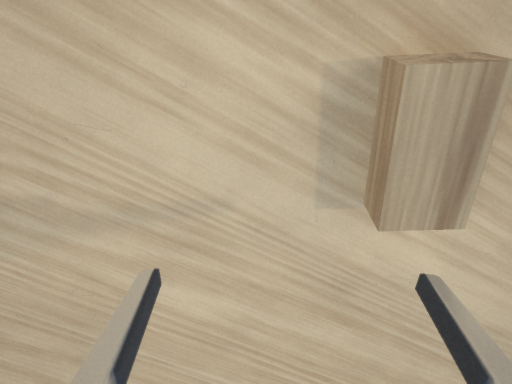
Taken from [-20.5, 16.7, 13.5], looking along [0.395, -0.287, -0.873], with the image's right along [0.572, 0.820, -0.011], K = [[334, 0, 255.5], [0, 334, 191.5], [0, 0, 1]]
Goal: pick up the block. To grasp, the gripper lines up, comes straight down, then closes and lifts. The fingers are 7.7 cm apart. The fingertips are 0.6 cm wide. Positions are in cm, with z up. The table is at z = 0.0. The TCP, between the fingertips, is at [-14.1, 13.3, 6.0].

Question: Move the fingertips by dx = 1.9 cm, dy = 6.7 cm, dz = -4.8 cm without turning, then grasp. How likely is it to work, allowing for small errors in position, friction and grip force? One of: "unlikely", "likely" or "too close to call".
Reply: likely

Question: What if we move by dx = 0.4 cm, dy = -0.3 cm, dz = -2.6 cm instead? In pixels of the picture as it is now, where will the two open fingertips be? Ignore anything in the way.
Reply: [180, 238] and [385, 242]

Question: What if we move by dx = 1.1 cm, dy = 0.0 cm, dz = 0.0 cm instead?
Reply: [182, 297] and [428, 301]
